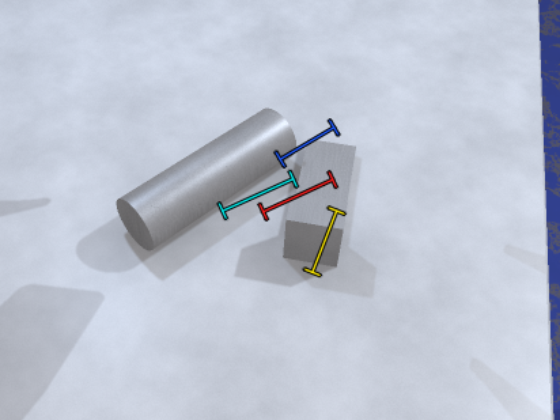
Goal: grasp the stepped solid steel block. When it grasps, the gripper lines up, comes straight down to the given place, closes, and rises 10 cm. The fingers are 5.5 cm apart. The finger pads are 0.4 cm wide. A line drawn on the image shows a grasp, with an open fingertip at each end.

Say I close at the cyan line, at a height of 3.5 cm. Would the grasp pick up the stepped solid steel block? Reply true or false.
false
